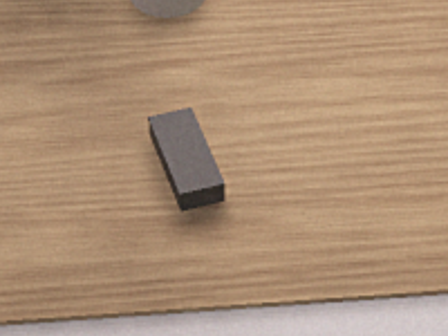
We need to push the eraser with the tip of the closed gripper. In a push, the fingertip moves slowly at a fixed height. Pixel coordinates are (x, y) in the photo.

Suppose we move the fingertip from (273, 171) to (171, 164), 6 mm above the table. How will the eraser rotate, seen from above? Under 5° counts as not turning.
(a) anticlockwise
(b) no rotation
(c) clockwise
c
